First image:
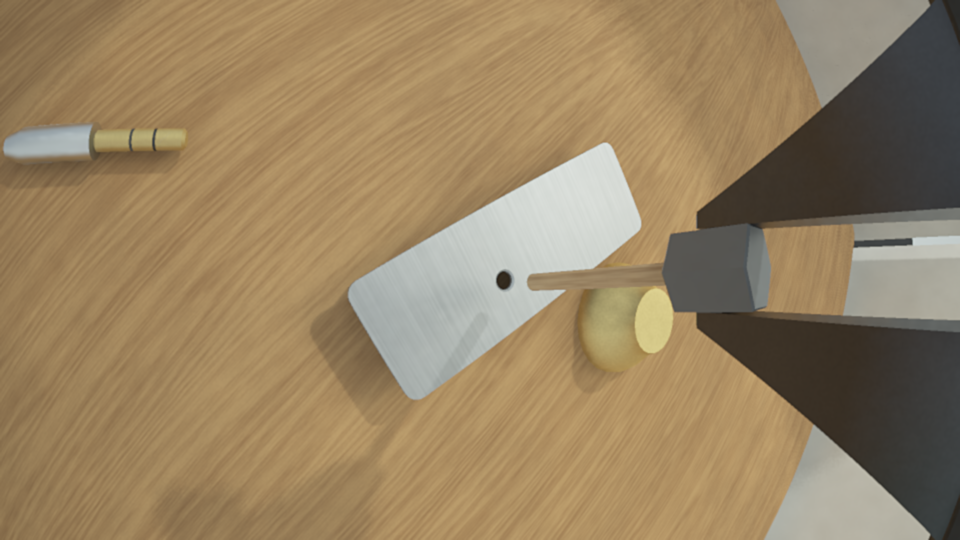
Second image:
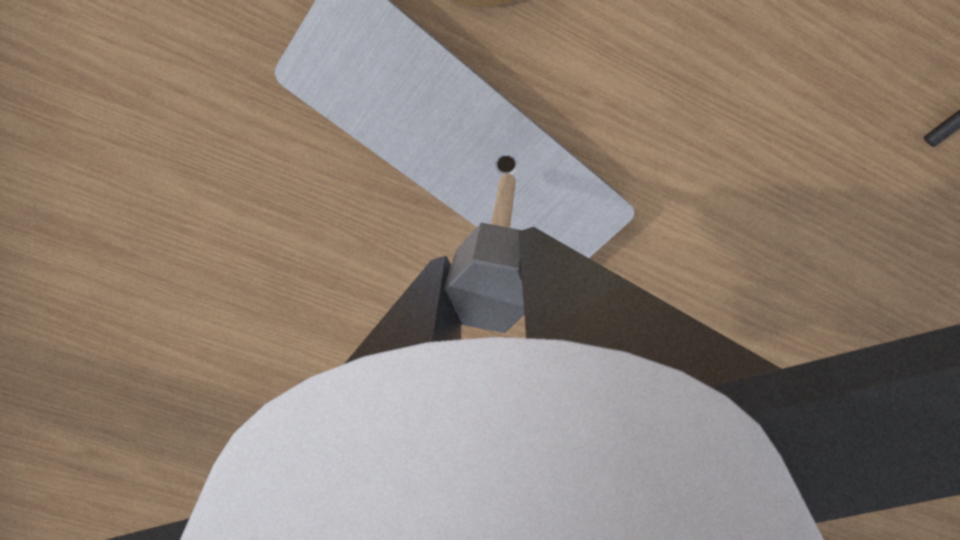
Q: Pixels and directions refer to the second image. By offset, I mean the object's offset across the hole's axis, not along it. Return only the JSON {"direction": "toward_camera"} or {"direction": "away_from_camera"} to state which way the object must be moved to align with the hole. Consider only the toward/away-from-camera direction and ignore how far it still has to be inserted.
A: {"direction": "away_from_camera"}

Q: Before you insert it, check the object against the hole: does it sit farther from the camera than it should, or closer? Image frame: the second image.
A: Closer

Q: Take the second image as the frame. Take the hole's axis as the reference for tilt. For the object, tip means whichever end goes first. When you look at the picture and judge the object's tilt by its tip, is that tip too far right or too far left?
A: The tip is too far right.

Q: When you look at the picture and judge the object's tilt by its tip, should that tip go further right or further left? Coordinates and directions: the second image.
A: The tip should go further left.

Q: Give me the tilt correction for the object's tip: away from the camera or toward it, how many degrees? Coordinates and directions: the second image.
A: Toward the camera, 4°

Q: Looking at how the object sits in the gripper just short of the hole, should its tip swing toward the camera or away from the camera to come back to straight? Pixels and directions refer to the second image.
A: Its tip should swing 4° toward the camera.

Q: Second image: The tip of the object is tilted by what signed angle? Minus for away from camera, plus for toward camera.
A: -4°
